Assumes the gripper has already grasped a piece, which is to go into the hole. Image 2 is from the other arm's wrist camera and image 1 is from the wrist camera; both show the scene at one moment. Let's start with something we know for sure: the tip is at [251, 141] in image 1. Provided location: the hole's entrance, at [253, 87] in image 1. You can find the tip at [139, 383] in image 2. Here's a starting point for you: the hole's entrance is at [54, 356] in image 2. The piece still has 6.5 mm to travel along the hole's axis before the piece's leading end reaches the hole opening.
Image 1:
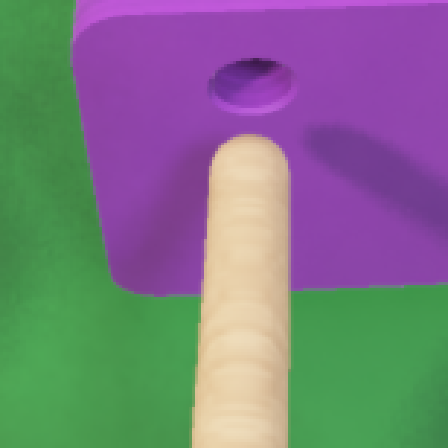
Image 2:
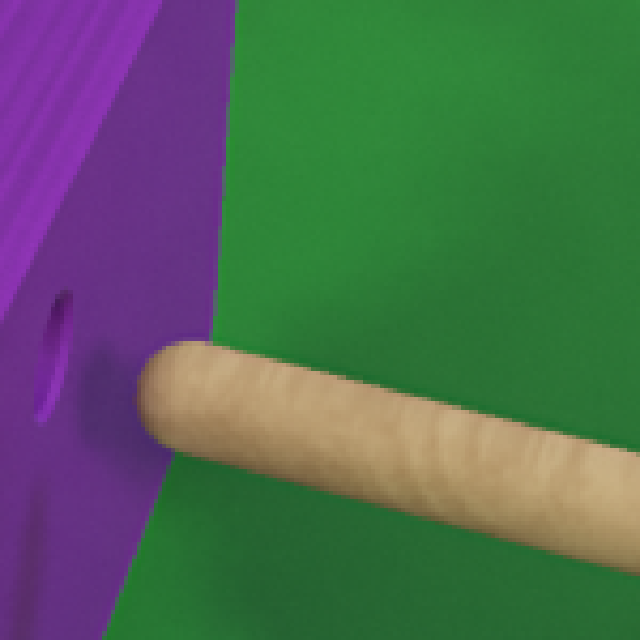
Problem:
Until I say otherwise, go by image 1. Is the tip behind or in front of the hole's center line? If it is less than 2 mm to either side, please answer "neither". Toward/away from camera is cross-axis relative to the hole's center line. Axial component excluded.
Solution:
neither

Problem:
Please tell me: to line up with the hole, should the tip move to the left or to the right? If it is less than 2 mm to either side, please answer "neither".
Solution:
neither

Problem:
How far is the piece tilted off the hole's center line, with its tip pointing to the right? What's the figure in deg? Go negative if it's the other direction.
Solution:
+5

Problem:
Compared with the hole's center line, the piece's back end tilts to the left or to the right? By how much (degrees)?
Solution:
Left, 5°
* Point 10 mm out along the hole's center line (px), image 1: [258, 167]
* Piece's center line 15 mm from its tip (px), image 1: [246, 277]
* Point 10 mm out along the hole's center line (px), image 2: [188, 383]
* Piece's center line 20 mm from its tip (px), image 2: [409, 454]
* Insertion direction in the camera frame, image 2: [-0.97, -0.19, 0.17]
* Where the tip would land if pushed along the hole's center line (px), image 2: [51, 365]
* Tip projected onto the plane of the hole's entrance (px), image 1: [247, 90]
